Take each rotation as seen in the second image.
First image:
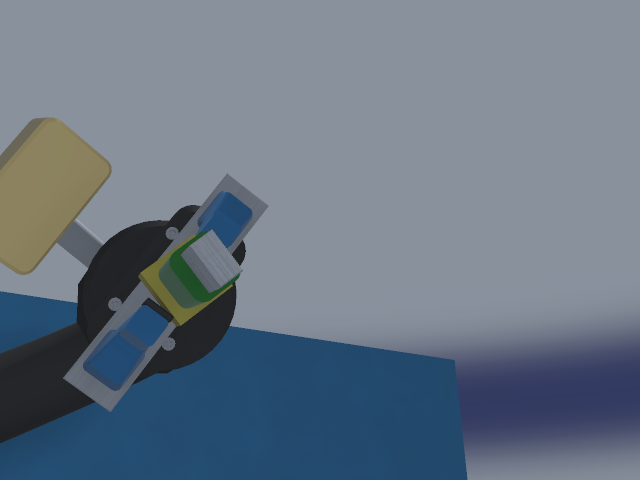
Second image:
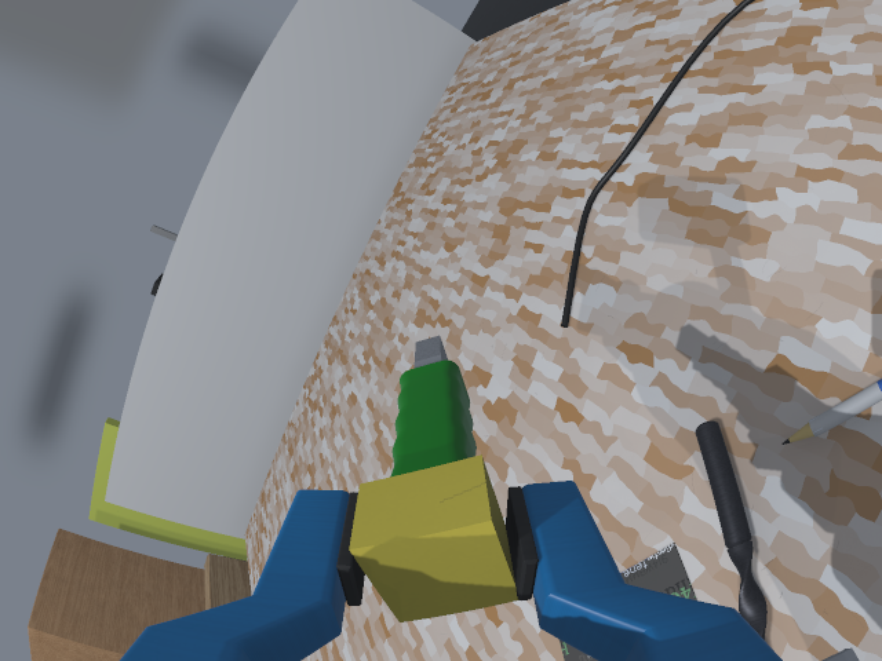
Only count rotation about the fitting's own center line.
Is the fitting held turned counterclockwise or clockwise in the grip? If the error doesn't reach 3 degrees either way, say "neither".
Counterclockwise
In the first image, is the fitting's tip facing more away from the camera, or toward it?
Toward
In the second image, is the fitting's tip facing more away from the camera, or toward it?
Away
